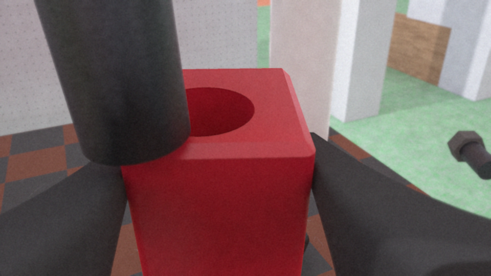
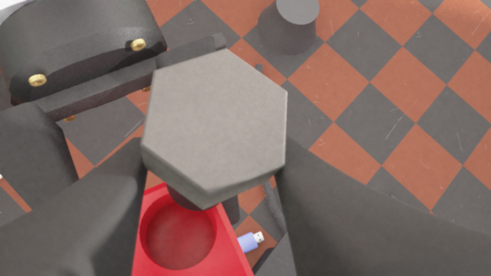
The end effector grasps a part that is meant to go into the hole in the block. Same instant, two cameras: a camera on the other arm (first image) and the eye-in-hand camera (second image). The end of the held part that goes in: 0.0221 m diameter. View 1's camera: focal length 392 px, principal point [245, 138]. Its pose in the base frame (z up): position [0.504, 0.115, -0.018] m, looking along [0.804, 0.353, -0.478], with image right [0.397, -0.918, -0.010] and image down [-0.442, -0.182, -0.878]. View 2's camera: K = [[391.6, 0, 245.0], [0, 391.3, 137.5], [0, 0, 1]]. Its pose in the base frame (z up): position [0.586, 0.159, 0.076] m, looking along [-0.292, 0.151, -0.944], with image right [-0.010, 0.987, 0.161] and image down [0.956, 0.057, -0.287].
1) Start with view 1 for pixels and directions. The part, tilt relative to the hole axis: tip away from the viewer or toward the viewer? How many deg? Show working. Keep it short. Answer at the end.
If it were straight, the part would be seen about 60° from end-on
It's seen about 62° from end-on
Its back end leans 62 - 60 = 2° away from the viewer, so its tip points toward the viewer
=> toward, 2°
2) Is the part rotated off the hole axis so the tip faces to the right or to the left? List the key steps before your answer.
Tip at [137, 135]
20 mm back along its center line: [115, 39]
If it were straight, that would be at [121, 40]
The difference has a component of 6.3 px to the left
At about 5.78 px/mm, that's 6.3 / 5.78 = 1.1 mm
Its back end leans asin(1.1 / 20) = 3° that way, so its tip points to the right
=> right
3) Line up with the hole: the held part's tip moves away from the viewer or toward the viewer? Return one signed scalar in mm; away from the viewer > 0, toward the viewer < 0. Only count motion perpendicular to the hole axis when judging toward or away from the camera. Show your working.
Tip at [137, 135], hole at [202, 109]
Gap along the axis ≈ 0.8 mm
Pushed straight in, it lands at [137, 139]
Its miss has a component of 23.4 px toward the viewer
Scale that way ≈ 2.2 px/mm
Offset = 23.4 / 2.2 = 10.6 mm
=> 10.6
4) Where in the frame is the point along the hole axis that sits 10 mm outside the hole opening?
[199, 69]
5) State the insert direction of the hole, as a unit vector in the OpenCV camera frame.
[0.00, 0.85, 0.53]
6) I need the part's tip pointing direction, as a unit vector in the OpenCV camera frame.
[0.06, 0.86, 0.51]
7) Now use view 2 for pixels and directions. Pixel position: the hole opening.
[178, 229]
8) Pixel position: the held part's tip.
[198, 178]
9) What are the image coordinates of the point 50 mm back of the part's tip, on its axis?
[216, 124]
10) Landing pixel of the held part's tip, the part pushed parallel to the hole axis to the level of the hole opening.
[198, 179]
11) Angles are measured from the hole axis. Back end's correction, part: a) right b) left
b
